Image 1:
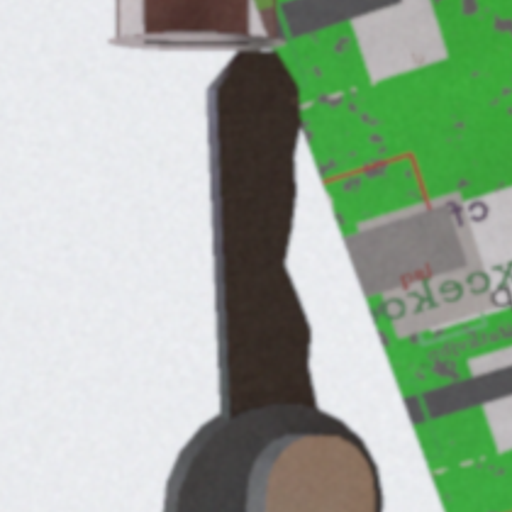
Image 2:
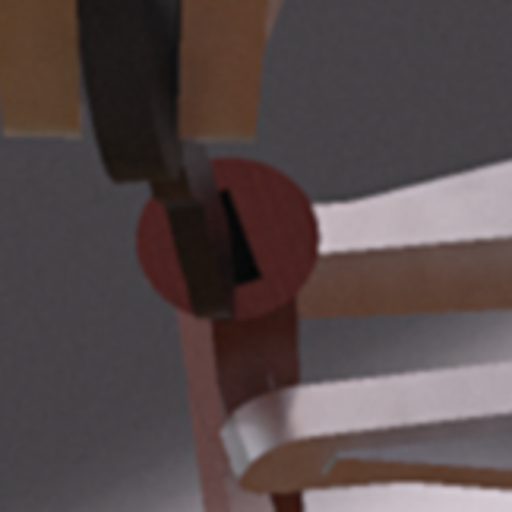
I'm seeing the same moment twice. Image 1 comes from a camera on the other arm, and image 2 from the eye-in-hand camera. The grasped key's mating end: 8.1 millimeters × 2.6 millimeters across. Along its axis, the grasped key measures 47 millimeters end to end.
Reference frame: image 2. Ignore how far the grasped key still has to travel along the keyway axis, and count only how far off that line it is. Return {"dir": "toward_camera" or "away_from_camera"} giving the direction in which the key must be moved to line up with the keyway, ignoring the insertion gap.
{"dir": "away_from_camera"}
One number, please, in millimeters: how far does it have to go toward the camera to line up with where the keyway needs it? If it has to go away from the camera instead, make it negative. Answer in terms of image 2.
-5 mm
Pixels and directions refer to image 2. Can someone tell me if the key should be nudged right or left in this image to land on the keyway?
It should be nudged right.
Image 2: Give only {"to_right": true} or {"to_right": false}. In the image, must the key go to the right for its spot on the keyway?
{"to_right": true}
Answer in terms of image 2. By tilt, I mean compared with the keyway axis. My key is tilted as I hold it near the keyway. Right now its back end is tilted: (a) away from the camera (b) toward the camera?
b
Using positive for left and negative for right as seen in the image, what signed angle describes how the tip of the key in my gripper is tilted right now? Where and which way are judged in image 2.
-5°
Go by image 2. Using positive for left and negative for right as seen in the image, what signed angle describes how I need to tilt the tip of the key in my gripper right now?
5°
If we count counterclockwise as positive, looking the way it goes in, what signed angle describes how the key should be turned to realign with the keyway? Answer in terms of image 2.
17°
